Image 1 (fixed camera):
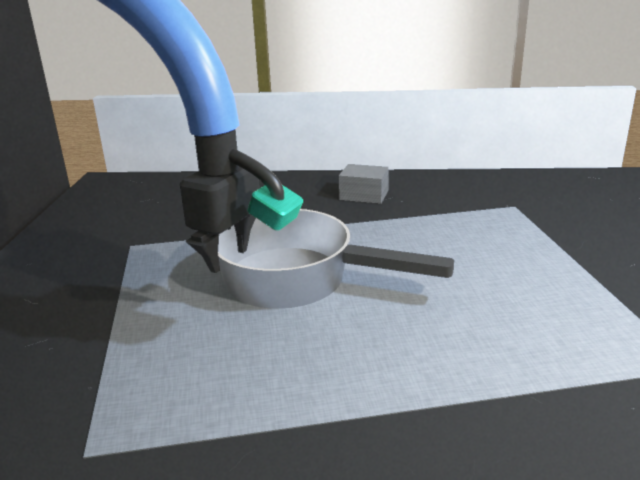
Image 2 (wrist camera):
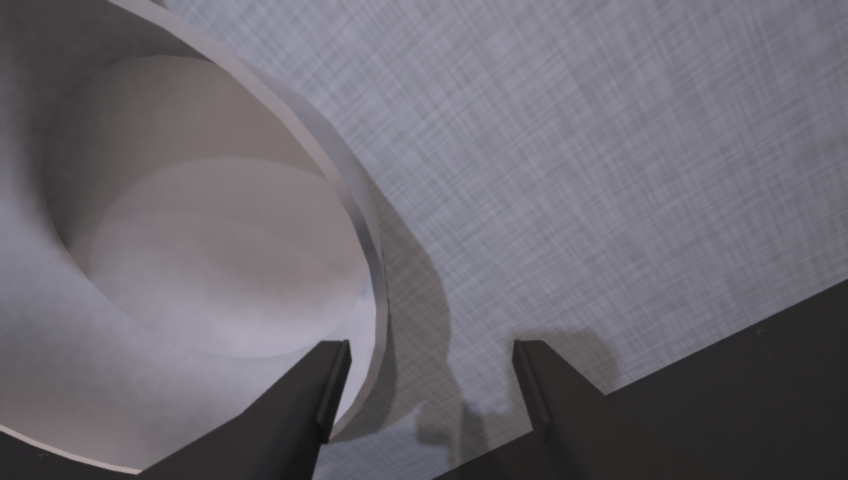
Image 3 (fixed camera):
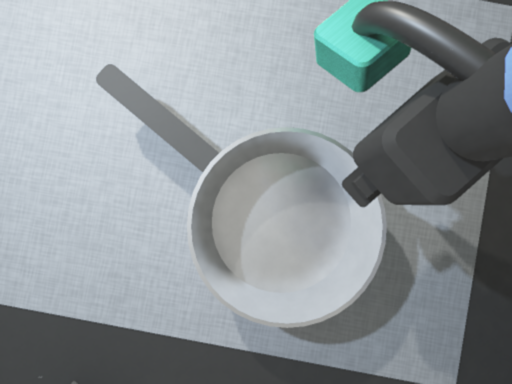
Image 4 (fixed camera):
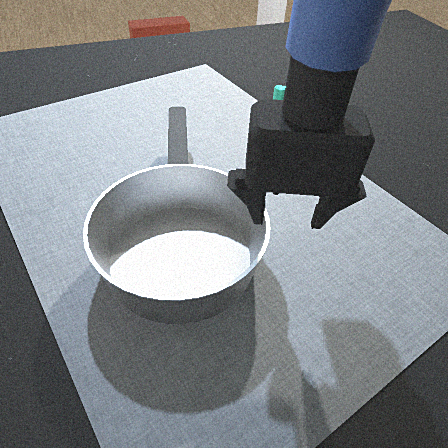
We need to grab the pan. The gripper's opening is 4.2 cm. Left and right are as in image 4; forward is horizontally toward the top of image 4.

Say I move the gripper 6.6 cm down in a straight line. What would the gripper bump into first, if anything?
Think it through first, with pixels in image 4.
Path of the gripper's tip: (286, 224) to (276, 269)
Height above the table: 6.8 cm to 0.2 cm
After 3.1 cm, a finger hits the pan at (258, 248).
Answer: The pan
